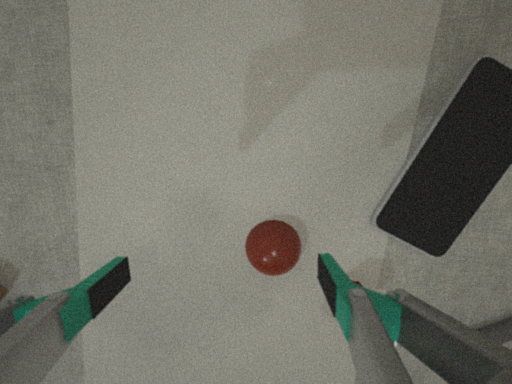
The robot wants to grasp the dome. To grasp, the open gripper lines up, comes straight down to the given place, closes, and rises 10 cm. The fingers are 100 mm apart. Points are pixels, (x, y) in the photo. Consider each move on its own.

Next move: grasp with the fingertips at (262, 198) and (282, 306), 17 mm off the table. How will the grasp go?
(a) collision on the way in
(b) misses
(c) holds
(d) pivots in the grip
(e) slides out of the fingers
e

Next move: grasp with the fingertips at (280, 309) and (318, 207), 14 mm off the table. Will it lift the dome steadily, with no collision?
No.
